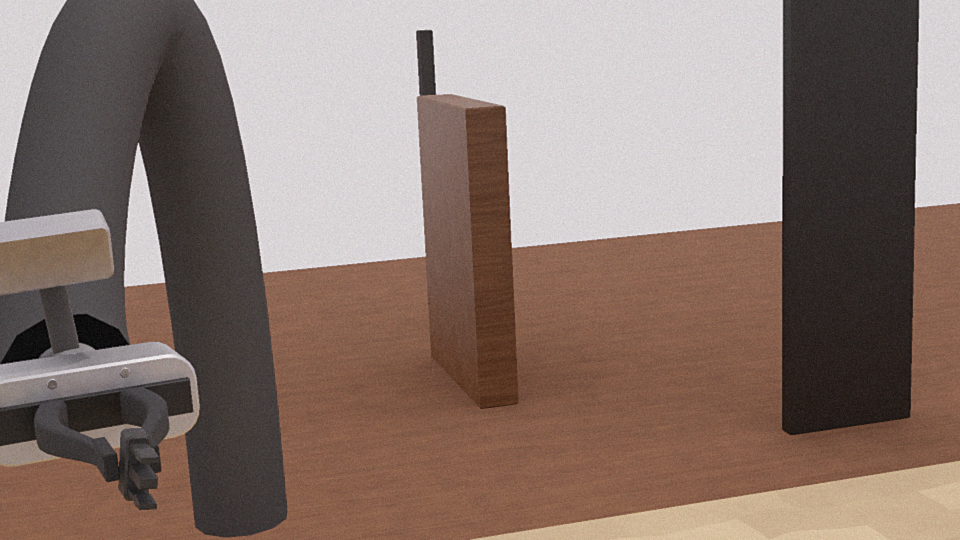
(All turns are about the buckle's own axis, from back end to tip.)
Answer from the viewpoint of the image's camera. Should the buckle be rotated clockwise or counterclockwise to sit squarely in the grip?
Counterclockwise

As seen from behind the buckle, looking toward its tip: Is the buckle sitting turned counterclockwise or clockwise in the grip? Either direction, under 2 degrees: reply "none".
Counterclockwise

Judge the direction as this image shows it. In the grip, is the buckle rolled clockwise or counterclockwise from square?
Clockwise
